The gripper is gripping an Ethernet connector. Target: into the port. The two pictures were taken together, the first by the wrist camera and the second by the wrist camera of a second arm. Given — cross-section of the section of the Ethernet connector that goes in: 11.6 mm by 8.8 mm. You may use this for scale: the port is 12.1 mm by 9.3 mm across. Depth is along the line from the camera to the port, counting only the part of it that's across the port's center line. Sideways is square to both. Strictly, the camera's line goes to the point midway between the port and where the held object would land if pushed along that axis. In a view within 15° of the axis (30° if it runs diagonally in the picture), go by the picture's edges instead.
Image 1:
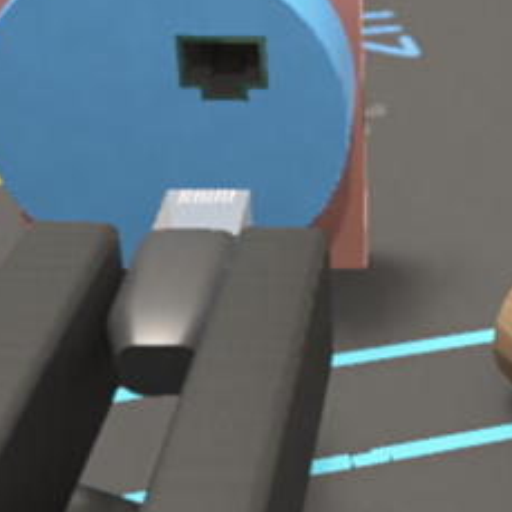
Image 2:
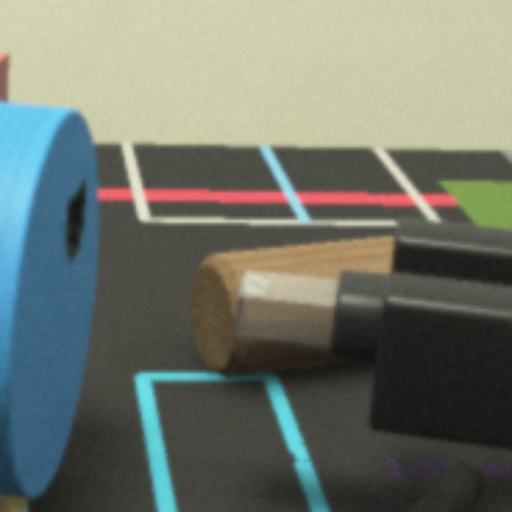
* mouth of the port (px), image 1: (222, 62)
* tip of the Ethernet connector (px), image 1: (210, 208)
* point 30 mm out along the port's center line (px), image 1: (190, 146)
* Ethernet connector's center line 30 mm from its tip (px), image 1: (173, 326)
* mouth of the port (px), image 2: (75, 217)
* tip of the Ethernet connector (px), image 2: (240, 301)
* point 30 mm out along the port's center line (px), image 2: (265, 236)
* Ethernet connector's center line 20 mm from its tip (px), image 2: (367, 316)
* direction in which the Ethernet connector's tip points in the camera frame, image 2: [-0.98, -0.11, 0.17]
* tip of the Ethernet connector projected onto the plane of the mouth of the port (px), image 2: (75, 283)
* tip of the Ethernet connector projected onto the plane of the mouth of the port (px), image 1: (236, 128)
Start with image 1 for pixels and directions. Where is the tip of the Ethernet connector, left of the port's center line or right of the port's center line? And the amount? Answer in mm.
right, 5.6 mm
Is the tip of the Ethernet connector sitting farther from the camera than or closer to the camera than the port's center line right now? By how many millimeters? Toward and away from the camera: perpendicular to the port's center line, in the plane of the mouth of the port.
farther, 10.6 mm
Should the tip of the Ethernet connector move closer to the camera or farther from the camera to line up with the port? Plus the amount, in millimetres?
closer, 10.6 mm
